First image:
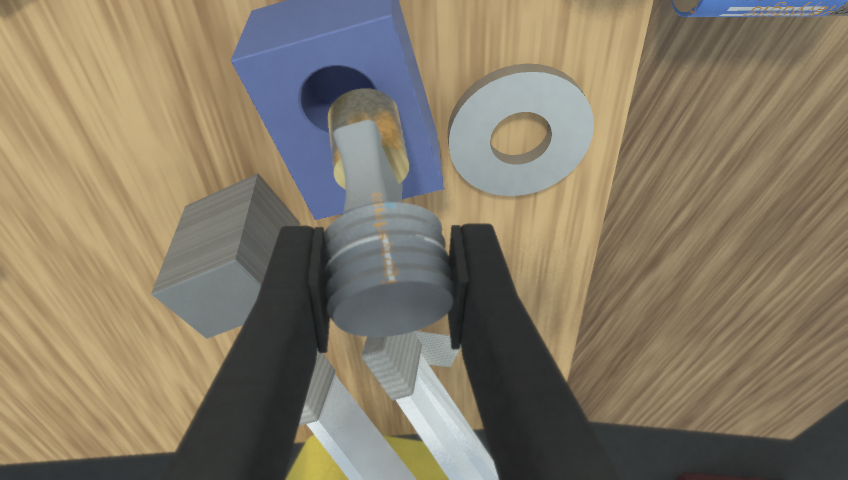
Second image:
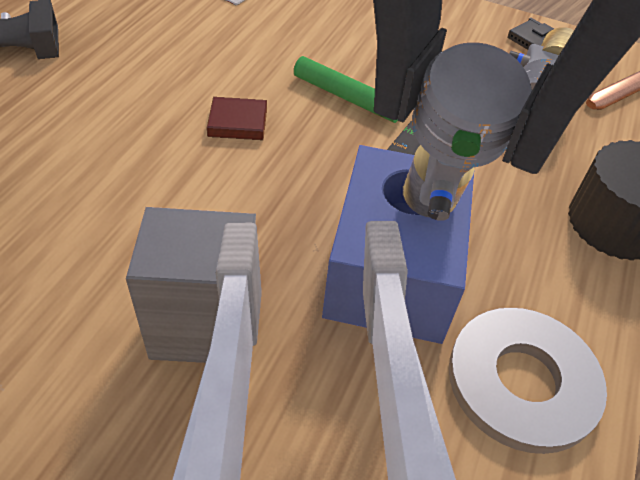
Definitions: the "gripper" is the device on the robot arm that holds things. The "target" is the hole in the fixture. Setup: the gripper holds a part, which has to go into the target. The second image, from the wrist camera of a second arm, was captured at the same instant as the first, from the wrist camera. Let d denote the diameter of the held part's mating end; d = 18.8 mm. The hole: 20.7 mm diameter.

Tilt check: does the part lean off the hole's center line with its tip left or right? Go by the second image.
Left

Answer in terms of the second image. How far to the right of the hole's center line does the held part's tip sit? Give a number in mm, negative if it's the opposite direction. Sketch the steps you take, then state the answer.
Tip at (430,193), hole at (413,191)
Gap along the axis ≈ 3.3 mm
Pushed straight in, it lands at (428,200)
Its miss has a component of 17.1 px right
Scale that way ≈ 2.96 px/mm
Offset = 17.1 / 2.96 = 5.8 mm
=> 5.8

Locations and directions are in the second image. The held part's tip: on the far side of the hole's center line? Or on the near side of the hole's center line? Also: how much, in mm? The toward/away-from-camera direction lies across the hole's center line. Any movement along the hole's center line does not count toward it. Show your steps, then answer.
The second image: tip at (430,193), hole at (413,191)
The first image: tip at (363,114), hole at (339,103)
Let g be the gap along the axis, d the offset away from the second image's camera, and s the offset to the right in the second image
s ≈ 5.8 mm
In the second image it looks 0.5 mm out along the axis: 0.72 g + 0.69 d - 0.01 s = 0.5
In the first image it looks 2.0 mm out along the axis: 0.5 g - 0.81 d - 0.31 s = 2.0
Solving: g = 3.3 mm, d = -2.6 mm
=> Near side, 2.6 mm

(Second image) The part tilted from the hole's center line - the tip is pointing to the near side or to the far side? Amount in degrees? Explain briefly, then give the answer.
If it were straight, the part would be seen about 46° from end-on
It's seen about 31° from end-on
Its rear end leans 46 - 31 = 15° to the near side, so its tip points to the far side
=> Far side, 15°
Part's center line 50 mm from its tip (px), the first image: (388,276)
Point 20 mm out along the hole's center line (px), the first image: (335,145)
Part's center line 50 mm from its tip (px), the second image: (471,102)
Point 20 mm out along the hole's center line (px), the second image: (424,147)
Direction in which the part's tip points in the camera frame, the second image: [-0.06, 0.41, 0.91]
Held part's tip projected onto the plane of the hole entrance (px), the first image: (363,107)

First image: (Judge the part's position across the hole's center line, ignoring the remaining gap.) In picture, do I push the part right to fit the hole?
No

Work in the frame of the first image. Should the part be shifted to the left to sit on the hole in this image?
Yes
